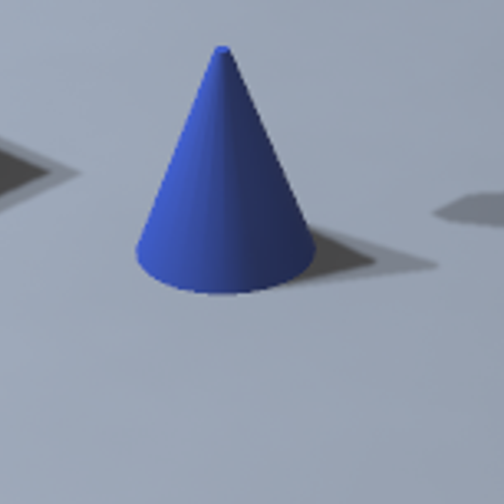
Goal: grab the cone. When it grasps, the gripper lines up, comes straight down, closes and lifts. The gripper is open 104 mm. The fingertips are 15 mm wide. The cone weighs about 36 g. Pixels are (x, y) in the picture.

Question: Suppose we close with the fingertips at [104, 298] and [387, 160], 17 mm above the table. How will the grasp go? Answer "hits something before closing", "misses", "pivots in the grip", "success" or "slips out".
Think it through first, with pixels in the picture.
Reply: Way in: clear.
The fingers overlap it by 19 mm from their tips.
They meet a corner or a slope.
That's too steep for friction to hold.
Answer: slips out
